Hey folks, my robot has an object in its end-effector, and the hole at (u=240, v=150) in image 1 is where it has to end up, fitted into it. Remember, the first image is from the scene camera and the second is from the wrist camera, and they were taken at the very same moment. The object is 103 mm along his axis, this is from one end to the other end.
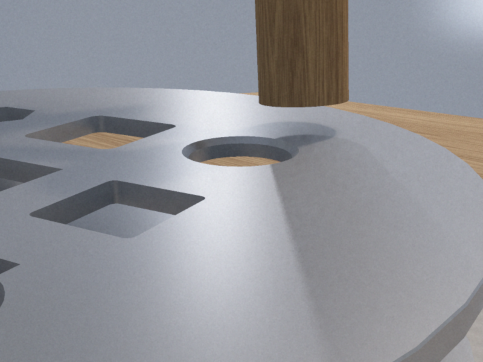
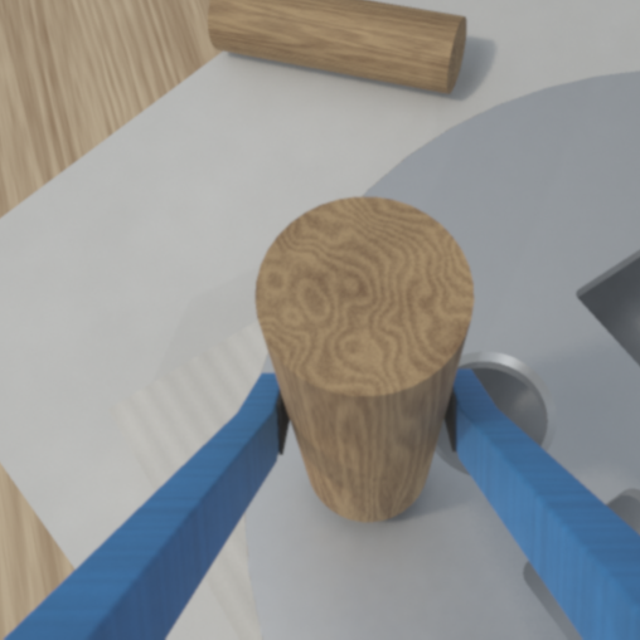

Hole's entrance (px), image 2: [488, 413]

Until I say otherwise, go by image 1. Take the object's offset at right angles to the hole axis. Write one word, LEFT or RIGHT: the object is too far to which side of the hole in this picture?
RIGHT

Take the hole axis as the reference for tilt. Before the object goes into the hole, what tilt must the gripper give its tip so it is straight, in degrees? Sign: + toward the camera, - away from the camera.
-4°

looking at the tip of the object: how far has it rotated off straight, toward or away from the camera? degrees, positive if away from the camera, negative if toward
-4°
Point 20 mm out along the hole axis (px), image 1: [239, 85]
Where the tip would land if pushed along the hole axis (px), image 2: [368, 470]
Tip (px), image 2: [367, 459]
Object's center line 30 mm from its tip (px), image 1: [301, 11]
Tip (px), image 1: [303, 101]
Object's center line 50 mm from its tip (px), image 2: [366, 401]

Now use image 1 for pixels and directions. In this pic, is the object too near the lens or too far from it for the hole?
Too far

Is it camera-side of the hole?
No.
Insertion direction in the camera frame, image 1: [0.01, 0.95, 0.31]
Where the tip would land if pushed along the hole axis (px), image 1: [302, 128]
